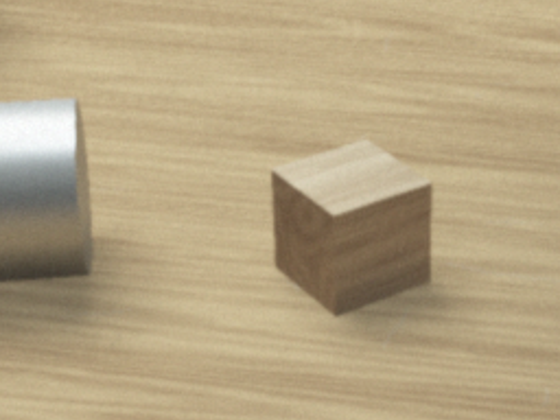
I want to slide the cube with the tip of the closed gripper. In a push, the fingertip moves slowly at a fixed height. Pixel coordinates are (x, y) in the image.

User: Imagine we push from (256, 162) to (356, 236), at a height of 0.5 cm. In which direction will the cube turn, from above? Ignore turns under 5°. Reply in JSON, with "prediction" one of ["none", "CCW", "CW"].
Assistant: {"prediction": "CW"}
